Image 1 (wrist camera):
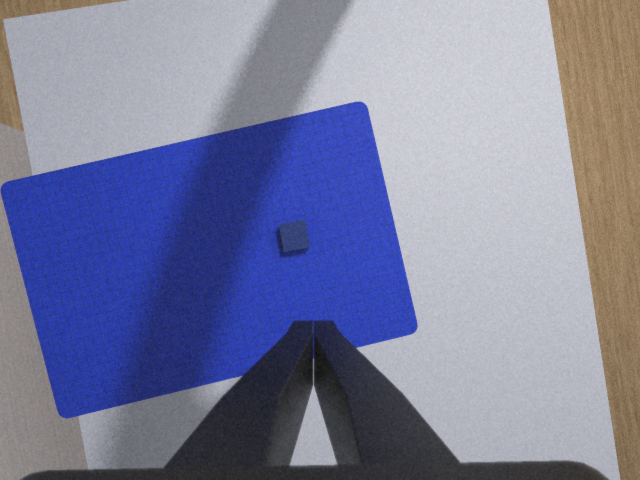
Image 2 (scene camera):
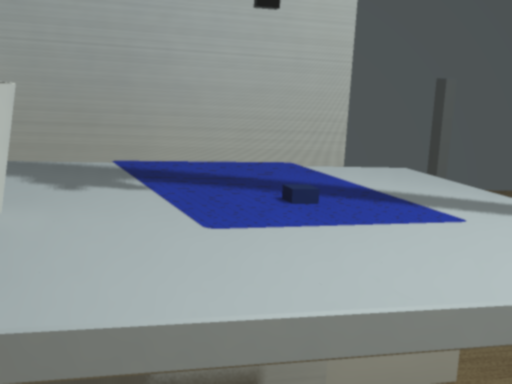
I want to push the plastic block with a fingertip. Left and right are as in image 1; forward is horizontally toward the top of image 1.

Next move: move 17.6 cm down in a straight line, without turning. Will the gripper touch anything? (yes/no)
no
